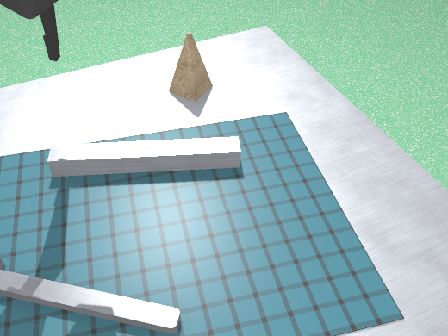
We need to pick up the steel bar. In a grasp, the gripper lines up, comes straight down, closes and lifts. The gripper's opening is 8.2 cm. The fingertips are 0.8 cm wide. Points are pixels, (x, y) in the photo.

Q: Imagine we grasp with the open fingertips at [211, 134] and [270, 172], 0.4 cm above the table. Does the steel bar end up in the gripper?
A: No.
